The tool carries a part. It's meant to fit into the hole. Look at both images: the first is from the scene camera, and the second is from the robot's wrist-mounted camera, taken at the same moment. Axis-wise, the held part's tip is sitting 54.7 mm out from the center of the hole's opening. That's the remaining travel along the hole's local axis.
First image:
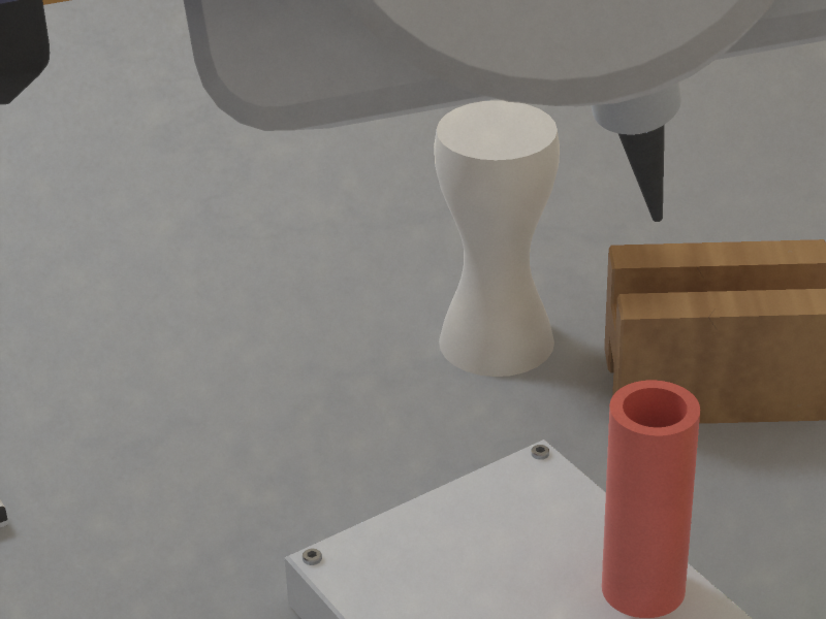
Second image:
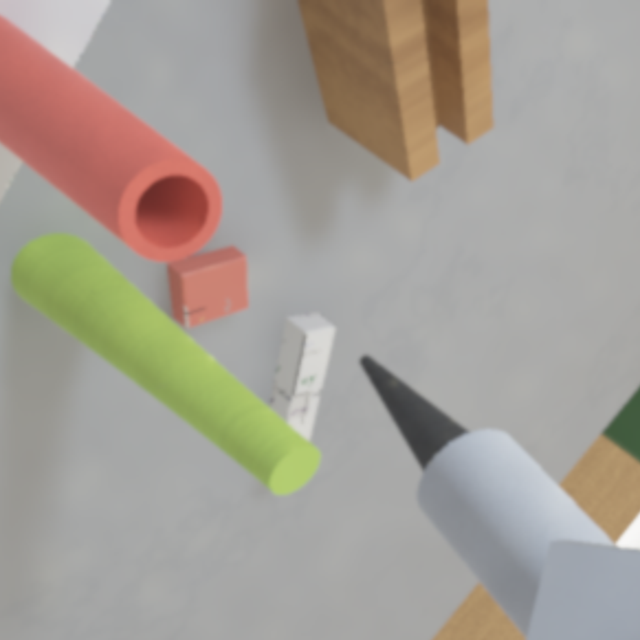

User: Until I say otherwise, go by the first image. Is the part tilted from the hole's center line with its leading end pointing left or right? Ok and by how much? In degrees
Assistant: Right, 9°

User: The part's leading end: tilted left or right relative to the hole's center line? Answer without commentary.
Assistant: Right

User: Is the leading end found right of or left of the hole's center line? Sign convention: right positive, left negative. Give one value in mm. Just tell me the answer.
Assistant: -2.1

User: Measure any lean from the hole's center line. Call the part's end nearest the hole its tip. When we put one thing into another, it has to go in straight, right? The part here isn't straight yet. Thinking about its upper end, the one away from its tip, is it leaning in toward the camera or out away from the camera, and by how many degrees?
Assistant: In toward the camera, 15 degrees.

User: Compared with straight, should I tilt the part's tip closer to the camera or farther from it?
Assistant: Closer to the camera.
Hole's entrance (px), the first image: [654, 407]
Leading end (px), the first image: [657, 218]
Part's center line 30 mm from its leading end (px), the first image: [639, 121]
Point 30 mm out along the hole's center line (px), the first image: [661, 306]
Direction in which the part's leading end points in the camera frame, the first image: [0.22, 0.65, 0.73]
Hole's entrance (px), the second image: [173, 212]
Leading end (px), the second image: [365, 360]
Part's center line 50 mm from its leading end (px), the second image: [518, 532]
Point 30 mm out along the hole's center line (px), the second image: [278, 294]
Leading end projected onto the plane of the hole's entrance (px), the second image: [165, 205]
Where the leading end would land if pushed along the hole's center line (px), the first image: [646, 409]

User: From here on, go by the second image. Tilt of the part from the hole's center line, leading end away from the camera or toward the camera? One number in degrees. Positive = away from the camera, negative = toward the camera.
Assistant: 16

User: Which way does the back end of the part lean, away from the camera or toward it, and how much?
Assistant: Toward the camera, 16 degrees.
